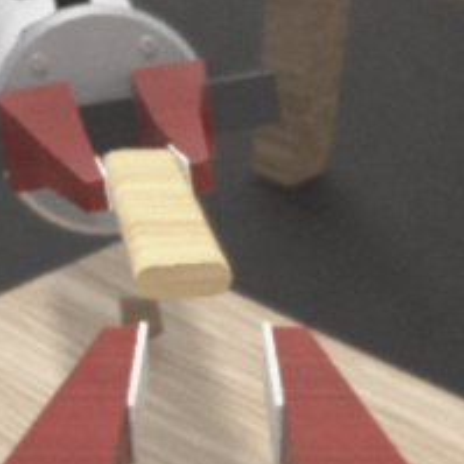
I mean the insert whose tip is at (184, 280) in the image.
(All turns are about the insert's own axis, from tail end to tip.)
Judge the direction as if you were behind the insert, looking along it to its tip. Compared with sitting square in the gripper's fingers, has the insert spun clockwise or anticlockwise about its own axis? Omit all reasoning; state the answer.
anticlockwise

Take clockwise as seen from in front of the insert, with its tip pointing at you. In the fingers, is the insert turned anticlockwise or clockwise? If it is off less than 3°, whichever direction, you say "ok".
clockwise

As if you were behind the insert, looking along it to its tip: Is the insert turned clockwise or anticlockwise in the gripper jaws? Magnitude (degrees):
8° anticlockwise

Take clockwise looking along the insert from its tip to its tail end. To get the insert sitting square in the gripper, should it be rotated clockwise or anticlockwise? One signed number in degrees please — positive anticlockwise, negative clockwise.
+8
